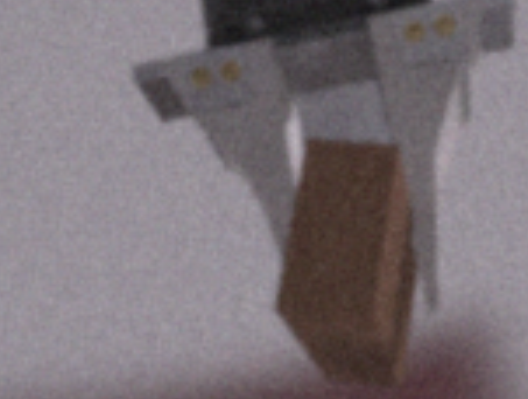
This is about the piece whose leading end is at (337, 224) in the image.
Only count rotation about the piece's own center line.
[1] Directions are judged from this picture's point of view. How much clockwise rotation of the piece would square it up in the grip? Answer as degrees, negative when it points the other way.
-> -18
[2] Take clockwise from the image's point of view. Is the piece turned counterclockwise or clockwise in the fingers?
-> Clockwise
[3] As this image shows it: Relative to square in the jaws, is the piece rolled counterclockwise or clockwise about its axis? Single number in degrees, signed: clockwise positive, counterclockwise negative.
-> 18
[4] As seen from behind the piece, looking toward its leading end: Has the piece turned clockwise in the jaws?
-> No
